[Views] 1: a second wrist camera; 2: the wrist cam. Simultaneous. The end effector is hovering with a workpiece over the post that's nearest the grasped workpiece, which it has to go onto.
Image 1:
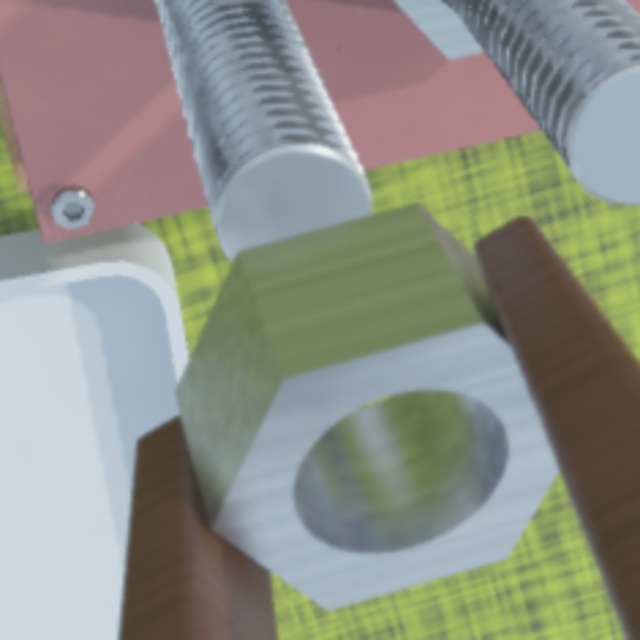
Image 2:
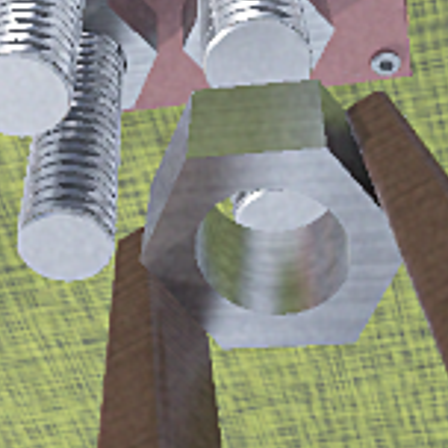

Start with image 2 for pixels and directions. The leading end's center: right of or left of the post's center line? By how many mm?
0 mm
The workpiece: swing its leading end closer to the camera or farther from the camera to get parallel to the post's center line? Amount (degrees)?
9° closer
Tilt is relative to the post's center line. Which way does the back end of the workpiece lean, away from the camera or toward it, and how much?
Toward the camera, 9 degrees.
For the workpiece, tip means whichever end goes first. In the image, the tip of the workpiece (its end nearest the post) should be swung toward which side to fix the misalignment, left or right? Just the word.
left
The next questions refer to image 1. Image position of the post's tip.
(295, 218)
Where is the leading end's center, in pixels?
(345, 340)
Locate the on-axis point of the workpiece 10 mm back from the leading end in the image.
(385, 435)
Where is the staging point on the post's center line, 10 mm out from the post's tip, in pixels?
(317, 280)
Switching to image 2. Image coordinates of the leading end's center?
(269, 174)
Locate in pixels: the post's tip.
(257, 66)
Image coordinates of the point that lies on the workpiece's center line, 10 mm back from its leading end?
(271, 230)
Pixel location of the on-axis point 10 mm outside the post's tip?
(264, 116)
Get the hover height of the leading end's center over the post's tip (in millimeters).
19
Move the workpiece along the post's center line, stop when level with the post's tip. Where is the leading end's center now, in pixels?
(255, 70)
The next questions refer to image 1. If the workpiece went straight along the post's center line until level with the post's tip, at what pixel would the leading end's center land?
(298, 211)
